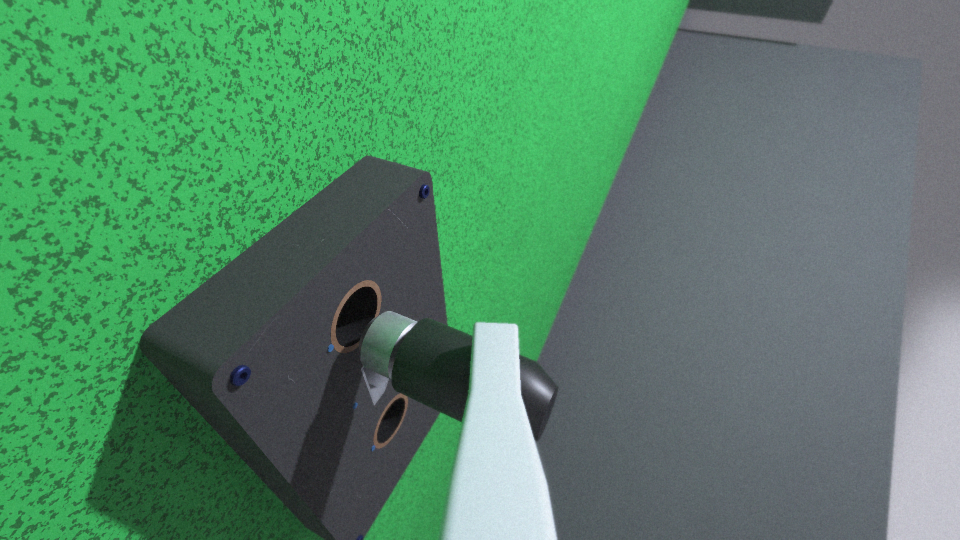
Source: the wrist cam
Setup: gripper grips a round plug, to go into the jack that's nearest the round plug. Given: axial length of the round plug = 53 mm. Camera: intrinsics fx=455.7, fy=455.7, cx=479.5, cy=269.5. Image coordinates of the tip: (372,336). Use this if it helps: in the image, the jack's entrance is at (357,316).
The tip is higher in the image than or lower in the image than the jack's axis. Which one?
Lower
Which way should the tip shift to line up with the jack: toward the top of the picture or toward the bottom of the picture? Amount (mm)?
3.3 mm up
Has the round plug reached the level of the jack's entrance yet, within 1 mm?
No
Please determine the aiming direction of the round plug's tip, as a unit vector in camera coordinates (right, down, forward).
[-0.89, -0.31, 0.33]
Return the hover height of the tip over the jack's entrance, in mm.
4.3
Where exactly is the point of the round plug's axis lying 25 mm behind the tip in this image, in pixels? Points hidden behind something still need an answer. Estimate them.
(449,370)
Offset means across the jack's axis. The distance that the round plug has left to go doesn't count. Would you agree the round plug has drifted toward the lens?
No
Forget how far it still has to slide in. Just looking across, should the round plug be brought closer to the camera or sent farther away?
closer
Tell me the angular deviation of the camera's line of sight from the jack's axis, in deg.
59
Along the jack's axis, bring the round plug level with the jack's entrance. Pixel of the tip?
(360,330)
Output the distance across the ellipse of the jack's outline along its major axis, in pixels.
65
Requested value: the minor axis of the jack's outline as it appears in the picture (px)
34
